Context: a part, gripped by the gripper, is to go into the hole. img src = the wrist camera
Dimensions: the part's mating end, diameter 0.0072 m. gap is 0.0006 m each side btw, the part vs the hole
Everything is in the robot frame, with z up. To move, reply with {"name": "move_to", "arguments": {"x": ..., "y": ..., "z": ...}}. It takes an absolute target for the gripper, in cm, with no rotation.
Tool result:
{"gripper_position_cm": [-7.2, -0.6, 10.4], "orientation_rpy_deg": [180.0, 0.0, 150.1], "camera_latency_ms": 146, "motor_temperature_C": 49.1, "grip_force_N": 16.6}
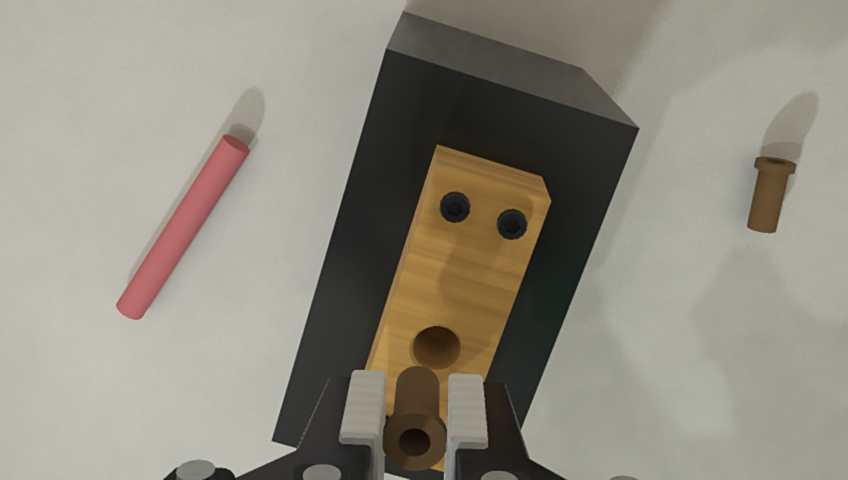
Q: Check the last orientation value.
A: [180.0, 0.0, 150.1]
